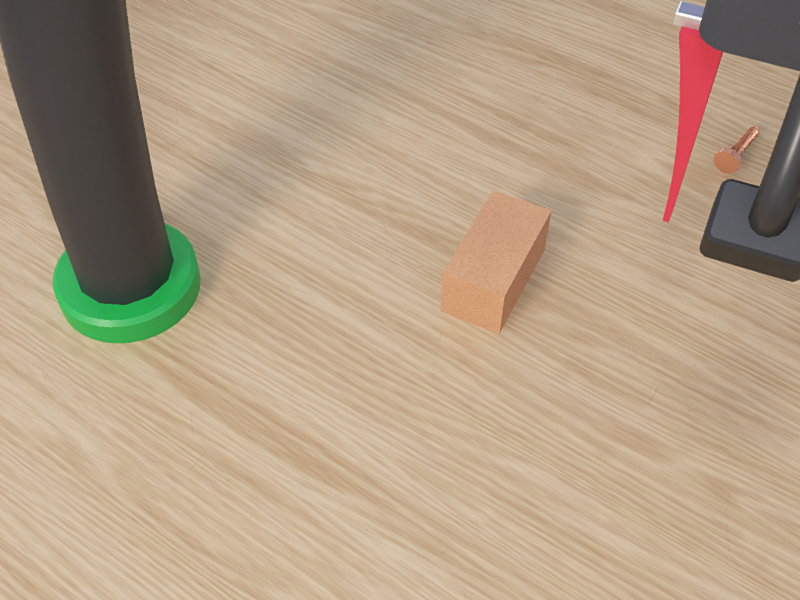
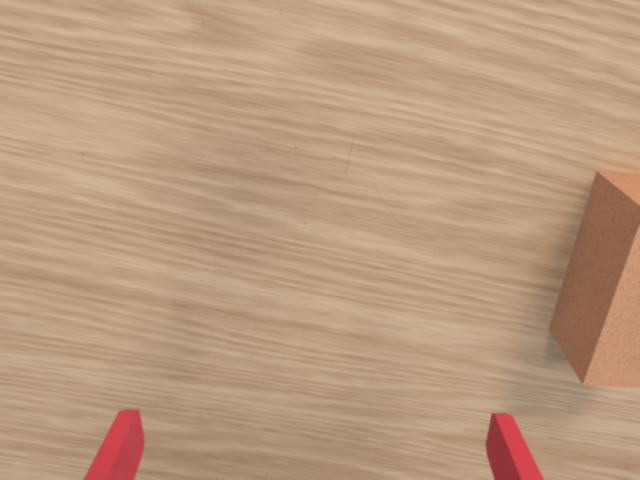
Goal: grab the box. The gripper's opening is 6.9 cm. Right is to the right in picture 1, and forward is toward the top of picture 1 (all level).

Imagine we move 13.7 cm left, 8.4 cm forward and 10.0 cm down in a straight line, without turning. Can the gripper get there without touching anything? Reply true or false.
false
